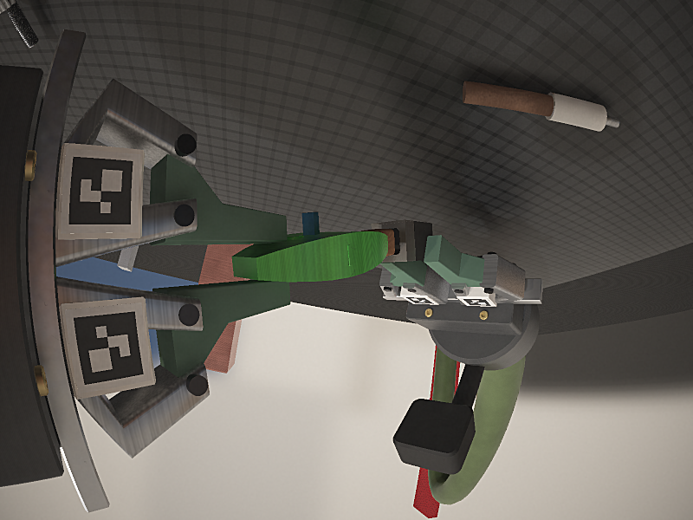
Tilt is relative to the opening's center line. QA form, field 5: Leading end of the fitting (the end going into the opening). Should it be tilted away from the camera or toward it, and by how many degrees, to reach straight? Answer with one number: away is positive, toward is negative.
-2°
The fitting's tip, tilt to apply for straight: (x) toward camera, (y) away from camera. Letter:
x
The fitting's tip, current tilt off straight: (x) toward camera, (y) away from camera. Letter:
y
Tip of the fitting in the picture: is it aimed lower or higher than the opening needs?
higher
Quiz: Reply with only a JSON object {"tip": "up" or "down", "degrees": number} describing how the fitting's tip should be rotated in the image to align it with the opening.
{"tip": "down", "degrees": 6}
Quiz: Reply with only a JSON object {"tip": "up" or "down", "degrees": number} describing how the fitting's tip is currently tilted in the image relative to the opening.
{"tip": "up", "degrees": 6}
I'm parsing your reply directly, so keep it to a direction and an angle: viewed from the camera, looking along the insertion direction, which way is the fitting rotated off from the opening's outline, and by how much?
clockwise 4°
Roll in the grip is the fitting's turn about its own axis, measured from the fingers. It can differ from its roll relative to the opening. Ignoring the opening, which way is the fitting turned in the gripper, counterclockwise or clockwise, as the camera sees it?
It's turned clockwise in the gripper.
